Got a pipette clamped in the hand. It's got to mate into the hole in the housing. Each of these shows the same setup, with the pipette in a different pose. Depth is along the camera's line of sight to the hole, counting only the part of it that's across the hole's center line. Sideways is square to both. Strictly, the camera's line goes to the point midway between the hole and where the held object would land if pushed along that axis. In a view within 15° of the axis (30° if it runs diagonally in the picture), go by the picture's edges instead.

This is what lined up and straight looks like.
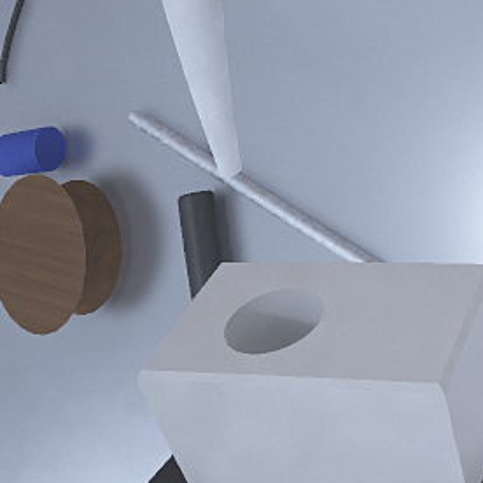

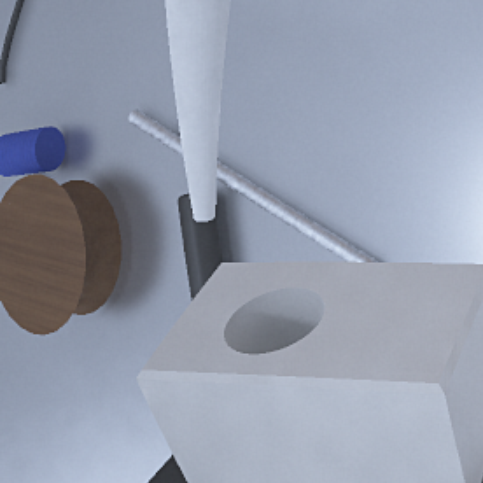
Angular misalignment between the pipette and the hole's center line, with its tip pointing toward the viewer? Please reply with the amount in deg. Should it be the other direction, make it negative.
0
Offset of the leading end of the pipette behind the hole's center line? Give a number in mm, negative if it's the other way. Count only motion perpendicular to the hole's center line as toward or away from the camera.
-2.5
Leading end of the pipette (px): (204, 216)
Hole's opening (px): (273, 319)

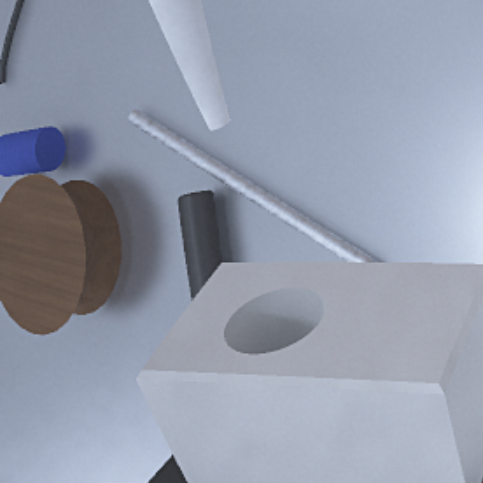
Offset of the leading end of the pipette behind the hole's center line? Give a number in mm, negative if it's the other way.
0.1
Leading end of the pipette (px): (219, 124)
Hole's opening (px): (273, 319)

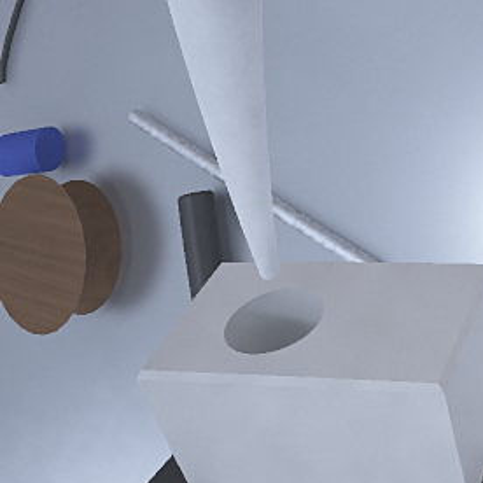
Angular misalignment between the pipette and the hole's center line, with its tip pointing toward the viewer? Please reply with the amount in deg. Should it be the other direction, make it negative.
-14
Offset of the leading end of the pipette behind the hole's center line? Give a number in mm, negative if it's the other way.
2.4
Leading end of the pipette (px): (269, 272)
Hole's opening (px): (273, 319)

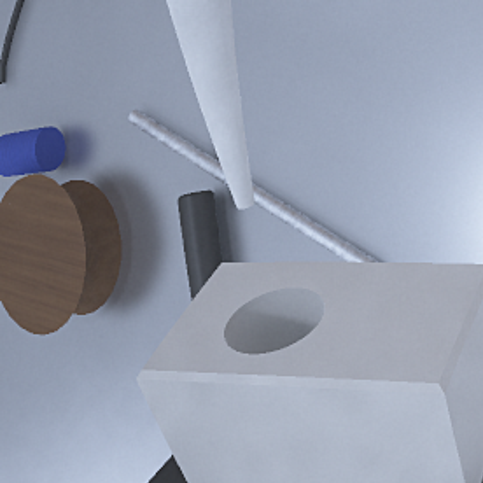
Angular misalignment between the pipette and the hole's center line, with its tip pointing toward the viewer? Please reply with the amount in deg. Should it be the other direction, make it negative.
0
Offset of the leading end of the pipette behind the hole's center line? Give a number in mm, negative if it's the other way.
9.9
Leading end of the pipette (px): (245, 204)
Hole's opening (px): (273, 319)

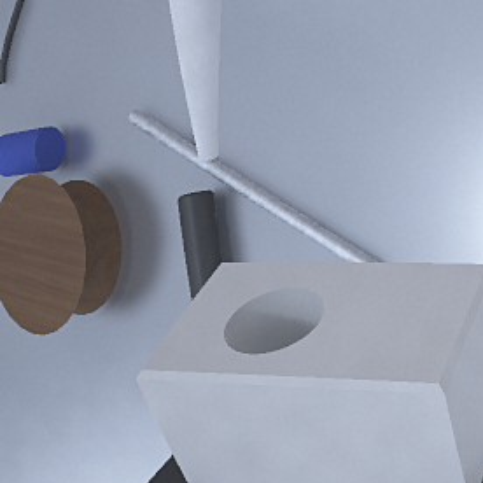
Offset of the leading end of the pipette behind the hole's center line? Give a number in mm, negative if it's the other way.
6.7
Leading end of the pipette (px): (208, 156)
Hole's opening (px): (273, 319)

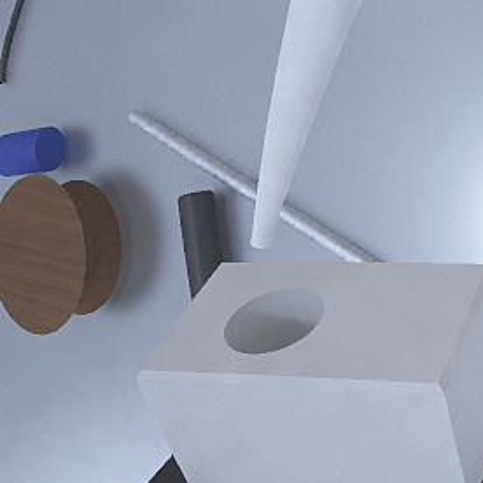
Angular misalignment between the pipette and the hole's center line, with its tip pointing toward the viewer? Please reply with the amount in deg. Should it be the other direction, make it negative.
2
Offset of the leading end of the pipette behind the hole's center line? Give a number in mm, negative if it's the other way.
5.4
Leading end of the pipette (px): (260, 244)
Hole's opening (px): (273, 319)

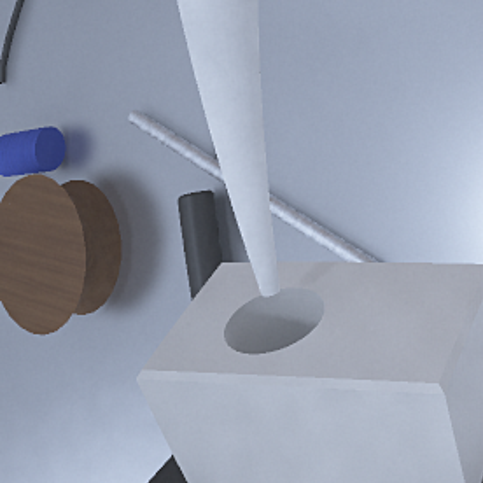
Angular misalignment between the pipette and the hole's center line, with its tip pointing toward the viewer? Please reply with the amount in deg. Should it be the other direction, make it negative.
7
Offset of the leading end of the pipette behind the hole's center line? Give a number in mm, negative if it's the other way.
1.7
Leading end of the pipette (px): (270, 291)
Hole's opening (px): (273, 319)
